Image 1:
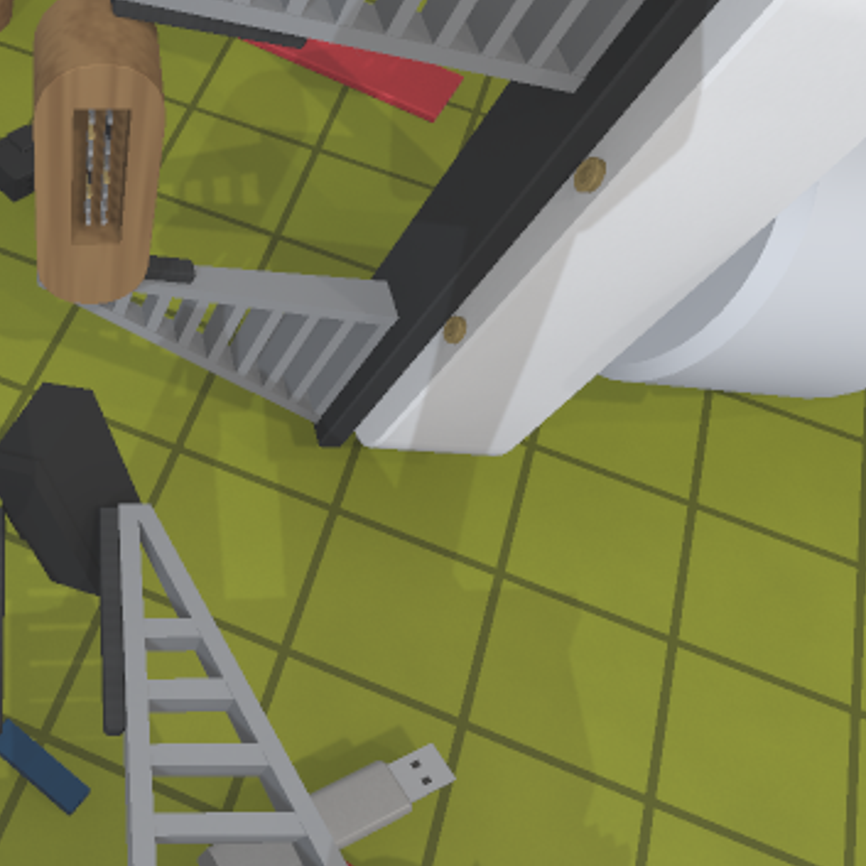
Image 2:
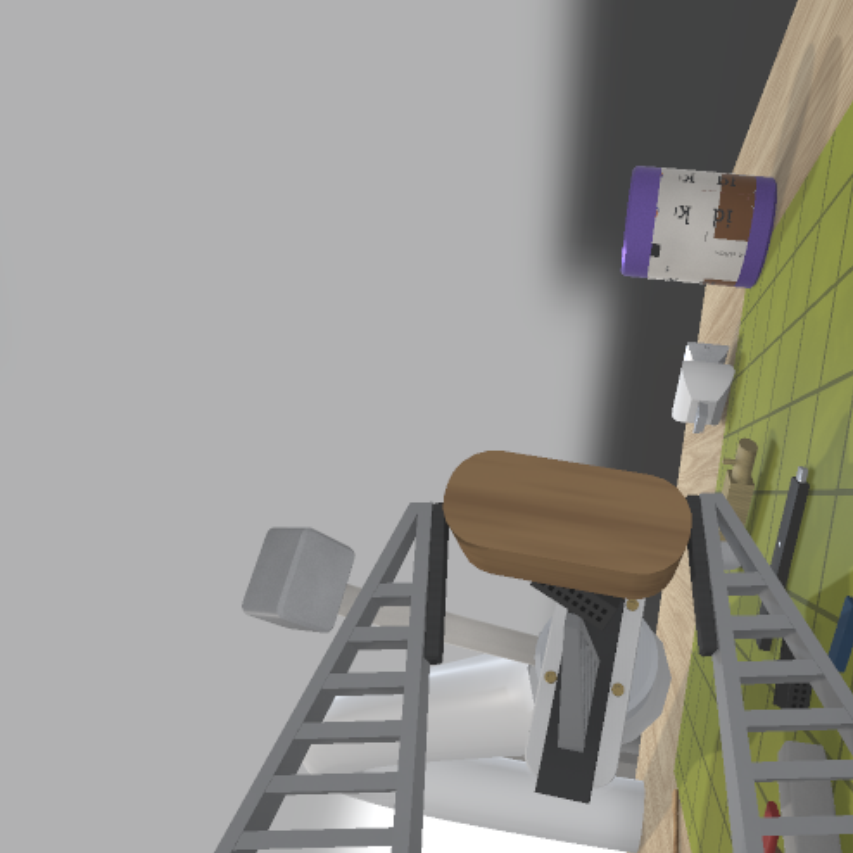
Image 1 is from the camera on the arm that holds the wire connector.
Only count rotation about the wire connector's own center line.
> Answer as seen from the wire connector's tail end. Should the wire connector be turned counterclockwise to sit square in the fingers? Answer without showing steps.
No
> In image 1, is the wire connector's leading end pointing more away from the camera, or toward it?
Away
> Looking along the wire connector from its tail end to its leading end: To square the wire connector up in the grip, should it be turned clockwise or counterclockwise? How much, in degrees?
Clockwise, 23.9°
